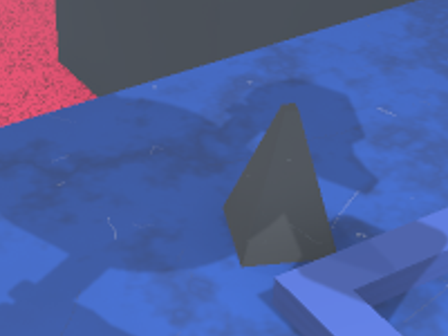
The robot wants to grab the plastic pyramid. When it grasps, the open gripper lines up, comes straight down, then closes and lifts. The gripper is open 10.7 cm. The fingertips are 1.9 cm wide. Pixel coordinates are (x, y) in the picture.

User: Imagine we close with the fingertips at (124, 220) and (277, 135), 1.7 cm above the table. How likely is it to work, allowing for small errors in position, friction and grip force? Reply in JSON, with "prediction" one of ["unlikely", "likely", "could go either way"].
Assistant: {"prediction": "unlikely"}
